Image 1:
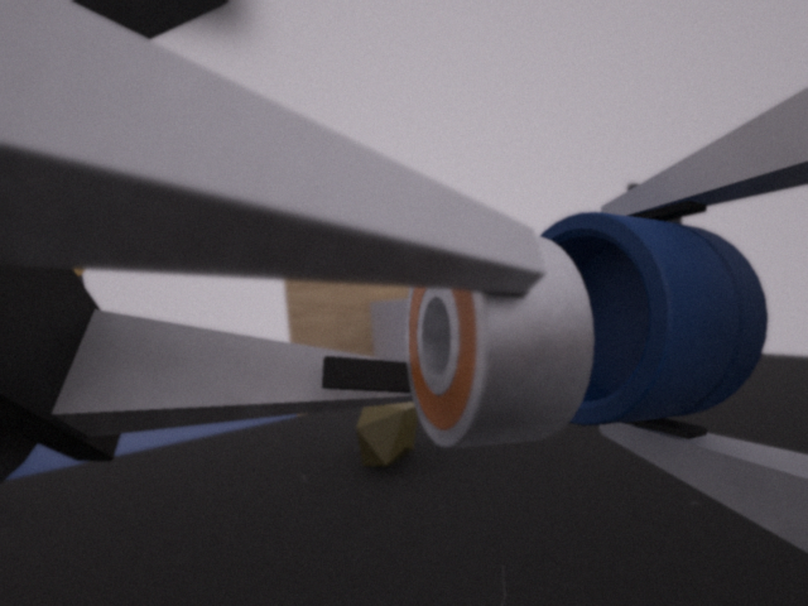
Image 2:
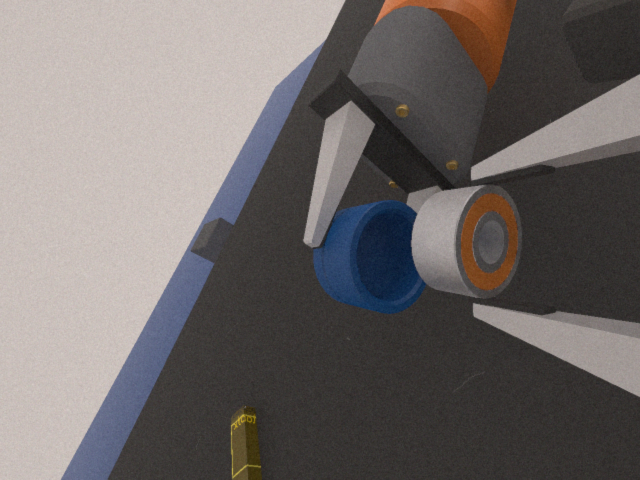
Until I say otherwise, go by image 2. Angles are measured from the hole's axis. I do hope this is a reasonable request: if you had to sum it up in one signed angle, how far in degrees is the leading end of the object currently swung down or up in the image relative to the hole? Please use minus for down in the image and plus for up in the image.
+3°

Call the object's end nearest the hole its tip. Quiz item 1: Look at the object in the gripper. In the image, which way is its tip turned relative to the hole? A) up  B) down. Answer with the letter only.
A

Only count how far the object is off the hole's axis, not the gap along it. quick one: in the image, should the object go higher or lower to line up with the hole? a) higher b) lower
b

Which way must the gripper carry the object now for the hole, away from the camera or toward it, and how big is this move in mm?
Toward the camera, 6 mm.

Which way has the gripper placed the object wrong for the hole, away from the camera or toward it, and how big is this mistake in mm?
Away from the camera, 6 mm.
